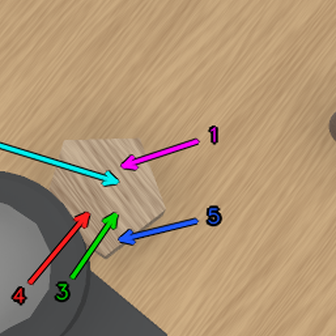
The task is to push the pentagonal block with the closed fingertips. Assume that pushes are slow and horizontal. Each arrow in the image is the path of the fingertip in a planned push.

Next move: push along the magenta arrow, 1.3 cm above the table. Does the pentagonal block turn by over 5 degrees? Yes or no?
Yes
